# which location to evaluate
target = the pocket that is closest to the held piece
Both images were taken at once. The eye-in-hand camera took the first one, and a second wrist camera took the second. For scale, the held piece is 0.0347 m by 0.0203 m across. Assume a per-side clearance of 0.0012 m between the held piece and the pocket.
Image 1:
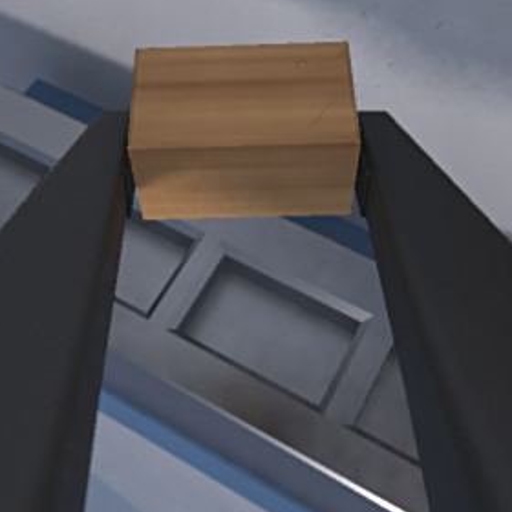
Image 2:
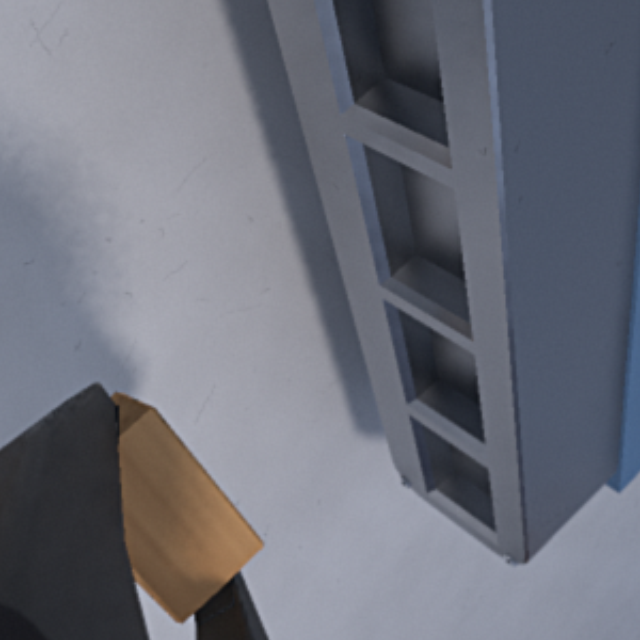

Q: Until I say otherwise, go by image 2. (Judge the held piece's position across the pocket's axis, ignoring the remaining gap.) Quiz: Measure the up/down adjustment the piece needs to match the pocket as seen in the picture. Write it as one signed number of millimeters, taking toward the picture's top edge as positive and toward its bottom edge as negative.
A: +3 mm
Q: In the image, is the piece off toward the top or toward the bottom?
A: Bottom
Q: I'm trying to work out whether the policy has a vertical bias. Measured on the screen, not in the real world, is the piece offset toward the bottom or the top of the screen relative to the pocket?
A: Bottom
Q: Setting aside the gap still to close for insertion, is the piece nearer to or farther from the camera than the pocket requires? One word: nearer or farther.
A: farther
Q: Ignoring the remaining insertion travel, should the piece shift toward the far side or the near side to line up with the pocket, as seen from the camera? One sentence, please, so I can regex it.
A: It should shift toward the near side.
